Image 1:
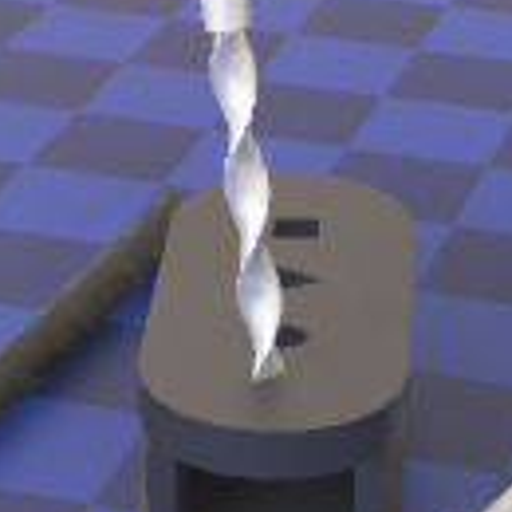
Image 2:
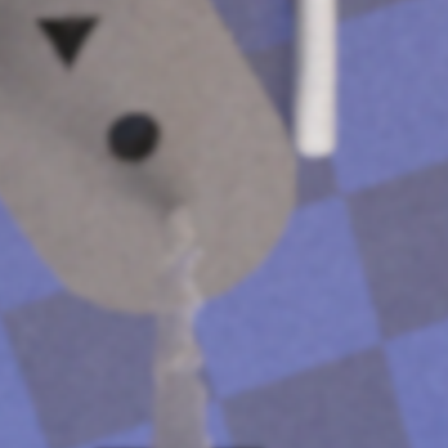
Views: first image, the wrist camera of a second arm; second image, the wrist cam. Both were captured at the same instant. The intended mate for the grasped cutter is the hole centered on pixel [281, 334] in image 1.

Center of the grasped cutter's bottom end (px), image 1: (267, 373)
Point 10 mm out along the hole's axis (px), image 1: (283, 249)
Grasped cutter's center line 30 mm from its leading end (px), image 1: (235, 89)
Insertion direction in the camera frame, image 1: [-0.01, 0.90, 0.43]
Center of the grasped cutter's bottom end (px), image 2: (179, 224)
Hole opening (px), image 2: (134, 138)
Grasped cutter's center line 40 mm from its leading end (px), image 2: (179, 416)
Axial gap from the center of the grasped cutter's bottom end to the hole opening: 1.0 mm
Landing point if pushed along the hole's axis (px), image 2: (177, 220)
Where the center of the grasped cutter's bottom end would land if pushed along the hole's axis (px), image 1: (267, 381)
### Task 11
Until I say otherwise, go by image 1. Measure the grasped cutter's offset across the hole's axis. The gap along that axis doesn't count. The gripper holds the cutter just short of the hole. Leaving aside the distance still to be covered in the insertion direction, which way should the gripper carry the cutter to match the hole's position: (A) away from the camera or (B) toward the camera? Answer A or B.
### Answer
A
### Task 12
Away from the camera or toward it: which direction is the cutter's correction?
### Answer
Away from the camera.
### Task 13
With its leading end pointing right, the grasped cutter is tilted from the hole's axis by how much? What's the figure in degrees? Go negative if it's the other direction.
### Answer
+7
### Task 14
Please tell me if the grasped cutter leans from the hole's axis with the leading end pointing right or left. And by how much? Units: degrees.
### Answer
Right, 7°
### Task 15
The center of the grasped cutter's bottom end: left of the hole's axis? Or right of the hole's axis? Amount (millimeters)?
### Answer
Left, 1.4 mm
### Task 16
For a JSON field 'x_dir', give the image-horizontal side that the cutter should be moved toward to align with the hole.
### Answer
right
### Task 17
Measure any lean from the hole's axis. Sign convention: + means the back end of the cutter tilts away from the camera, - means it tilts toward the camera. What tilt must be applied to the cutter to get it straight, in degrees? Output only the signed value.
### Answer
-9
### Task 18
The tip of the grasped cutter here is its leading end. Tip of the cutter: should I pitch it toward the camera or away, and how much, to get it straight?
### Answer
Away, 9°
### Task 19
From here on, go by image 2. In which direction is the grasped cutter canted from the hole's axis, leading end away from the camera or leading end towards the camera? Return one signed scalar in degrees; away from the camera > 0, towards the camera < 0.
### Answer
+7
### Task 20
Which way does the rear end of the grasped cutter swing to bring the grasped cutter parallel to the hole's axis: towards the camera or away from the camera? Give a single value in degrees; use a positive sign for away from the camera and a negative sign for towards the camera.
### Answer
+7
